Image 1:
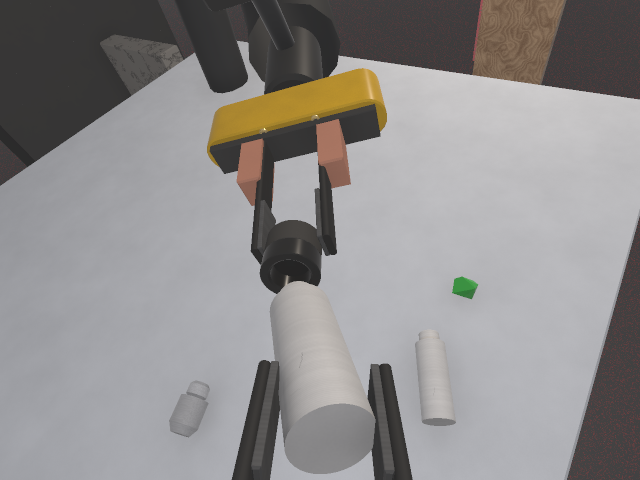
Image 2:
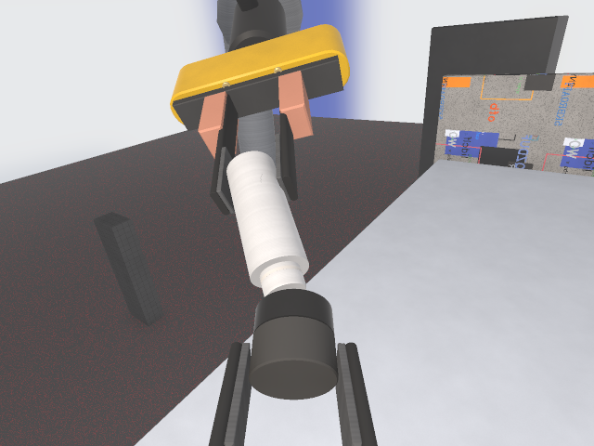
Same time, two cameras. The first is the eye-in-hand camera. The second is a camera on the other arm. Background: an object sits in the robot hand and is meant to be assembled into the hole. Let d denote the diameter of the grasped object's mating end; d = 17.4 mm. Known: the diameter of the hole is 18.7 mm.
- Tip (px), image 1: [297, 297]
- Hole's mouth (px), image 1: [290, 276]
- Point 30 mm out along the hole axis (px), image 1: [283, 329]
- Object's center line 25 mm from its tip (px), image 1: [305, 331]
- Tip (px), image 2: [286, 293]
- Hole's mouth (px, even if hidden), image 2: [294, 312]
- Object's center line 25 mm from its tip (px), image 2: [271, 243]
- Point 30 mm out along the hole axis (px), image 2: [294, 253]
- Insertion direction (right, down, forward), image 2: [0.00, 0.65, -0.76]
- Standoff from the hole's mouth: 10.8 mm
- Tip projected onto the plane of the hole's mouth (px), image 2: [285, 317]
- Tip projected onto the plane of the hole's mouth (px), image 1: [298, 280]

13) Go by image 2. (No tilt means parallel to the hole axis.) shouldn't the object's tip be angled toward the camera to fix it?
yes

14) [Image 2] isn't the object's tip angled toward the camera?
no

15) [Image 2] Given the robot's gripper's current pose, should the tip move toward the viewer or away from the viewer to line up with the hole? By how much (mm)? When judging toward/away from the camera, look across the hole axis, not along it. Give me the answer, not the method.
3.4 mm toward

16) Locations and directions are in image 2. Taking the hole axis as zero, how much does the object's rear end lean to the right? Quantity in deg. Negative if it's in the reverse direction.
-16

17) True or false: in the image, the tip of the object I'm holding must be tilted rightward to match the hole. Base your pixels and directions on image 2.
False

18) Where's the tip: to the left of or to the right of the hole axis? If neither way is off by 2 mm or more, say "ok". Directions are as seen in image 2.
Left

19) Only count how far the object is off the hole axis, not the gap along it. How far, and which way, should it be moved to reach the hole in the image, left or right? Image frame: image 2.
3.1 mm right
